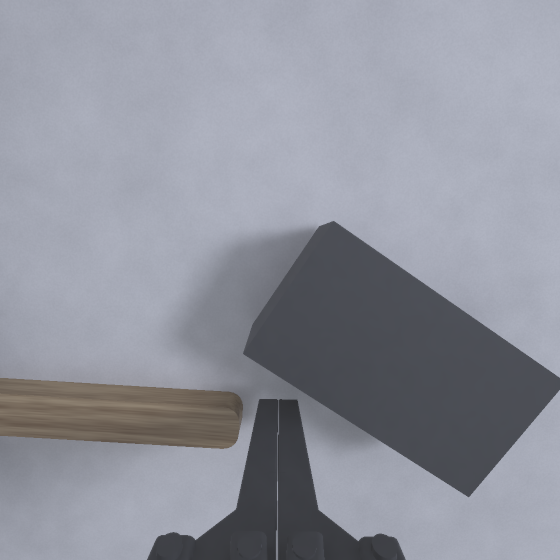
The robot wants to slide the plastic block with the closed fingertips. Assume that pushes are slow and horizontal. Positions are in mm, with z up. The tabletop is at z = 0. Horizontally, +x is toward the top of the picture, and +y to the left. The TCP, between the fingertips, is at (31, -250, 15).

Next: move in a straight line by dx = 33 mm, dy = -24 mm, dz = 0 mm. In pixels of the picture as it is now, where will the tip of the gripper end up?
(343, 333)

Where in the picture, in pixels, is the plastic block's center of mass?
(386, 349)

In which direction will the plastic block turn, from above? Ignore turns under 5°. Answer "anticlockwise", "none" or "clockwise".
clockwise
